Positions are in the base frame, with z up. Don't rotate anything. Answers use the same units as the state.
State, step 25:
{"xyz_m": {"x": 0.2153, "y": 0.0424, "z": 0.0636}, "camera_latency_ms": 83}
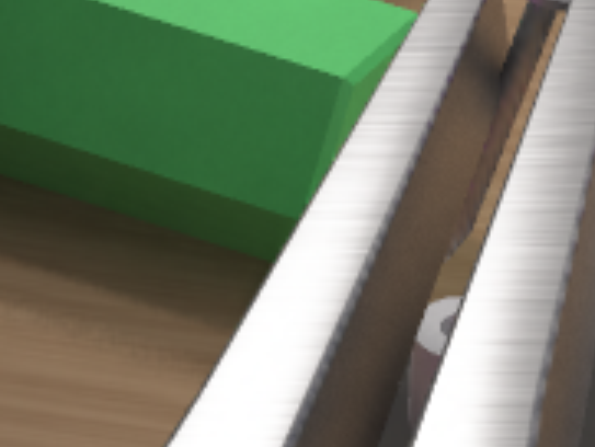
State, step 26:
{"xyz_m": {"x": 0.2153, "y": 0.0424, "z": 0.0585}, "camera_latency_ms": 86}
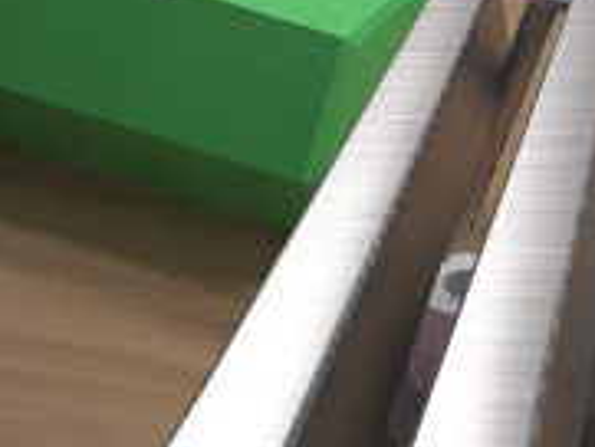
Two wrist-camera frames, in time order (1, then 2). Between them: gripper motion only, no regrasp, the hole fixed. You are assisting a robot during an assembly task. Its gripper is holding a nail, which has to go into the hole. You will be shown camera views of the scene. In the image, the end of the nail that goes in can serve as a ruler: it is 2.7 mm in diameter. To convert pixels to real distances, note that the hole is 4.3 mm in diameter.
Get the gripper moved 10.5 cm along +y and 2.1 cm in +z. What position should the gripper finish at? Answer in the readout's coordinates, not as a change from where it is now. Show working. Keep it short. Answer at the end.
Now at {"x": 0.2153, "y": 0.0424, "z": 0.0585}
Move by {"x": 0.0000, "y": 0.1050, "z": 0.0210}
x: 0.2153 + 0.0000 = 0.2153
y: 0.0424 + 0.1050 = 0.1474
z: 0.0585 + 0.0210 = 0.0795
Answer: {"x": 0.2153, "y": 0.1474, "z": 0.0795}
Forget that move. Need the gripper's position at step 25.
{"x": 0.2153, "y": 0.0424, "z": 0.0636}
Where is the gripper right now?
{"x": 0.2153, "y": 0.0424, "z": 0.0585}
